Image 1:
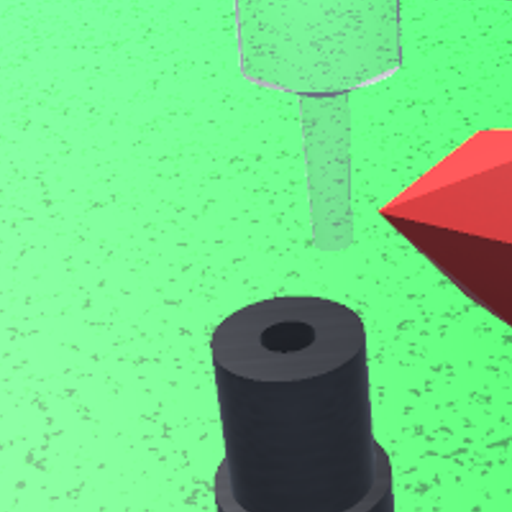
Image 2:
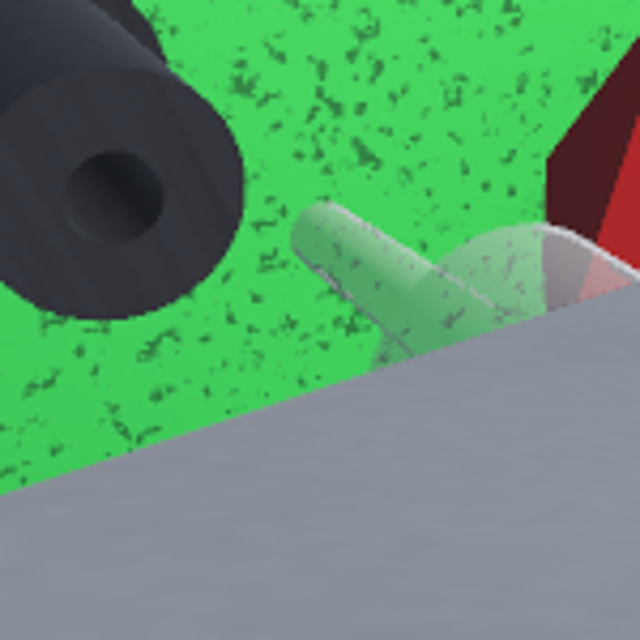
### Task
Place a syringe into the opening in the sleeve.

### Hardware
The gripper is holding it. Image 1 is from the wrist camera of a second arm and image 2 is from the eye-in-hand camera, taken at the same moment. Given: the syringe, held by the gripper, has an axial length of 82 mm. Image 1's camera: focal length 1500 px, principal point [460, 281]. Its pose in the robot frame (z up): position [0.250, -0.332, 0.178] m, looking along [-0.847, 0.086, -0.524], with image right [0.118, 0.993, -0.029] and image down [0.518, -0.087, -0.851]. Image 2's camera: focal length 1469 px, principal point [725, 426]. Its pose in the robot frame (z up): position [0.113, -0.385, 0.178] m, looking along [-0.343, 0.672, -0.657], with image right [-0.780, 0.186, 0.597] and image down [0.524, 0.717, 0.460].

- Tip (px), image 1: [332, 242]
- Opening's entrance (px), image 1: [288, 336]
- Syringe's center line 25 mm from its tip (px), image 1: [320, 43]
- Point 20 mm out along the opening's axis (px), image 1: [271, 184]
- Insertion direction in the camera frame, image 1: [0.03, 0.85, 0.52]
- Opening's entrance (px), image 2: [114, 198]
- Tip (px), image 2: [321, 233]
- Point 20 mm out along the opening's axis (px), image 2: [226, 322]
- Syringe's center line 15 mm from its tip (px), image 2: [435, 318]
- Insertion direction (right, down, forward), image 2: [-0.60, -0.46, 0.66]
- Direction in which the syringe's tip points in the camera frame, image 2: [-0.65, -0.44, 0.62]
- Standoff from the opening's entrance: 0.0061 m
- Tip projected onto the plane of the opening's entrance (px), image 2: [285, 201]
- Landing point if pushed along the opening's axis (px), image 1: [336, 286]
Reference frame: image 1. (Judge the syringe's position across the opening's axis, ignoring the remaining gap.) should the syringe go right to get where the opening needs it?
no
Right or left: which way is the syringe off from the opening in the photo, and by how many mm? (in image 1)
Right, 6.3 mm
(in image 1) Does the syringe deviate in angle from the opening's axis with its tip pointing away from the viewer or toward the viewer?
Toward
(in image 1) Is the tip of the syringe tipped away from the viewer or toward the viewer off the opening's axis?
Toward
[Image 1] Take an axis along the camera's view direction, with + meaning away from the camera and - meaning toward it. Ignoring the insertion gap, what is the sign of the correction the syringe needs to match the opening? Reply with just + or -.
-
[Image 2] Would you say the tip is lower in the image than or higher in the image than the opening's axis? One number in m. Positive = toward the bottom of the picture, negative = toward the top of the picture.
0.0036
